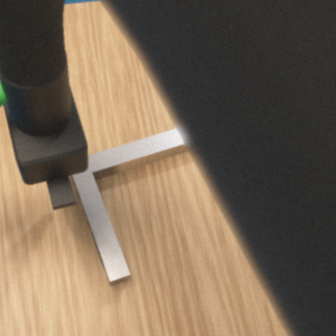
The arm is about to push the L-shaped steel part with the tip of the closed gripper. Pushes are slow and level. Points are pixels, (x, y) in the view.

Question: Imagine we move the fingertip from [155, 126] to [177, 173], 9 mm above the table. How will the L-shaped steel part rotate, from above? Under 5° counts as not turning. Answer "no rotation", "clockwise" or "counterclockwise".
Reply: clockwise
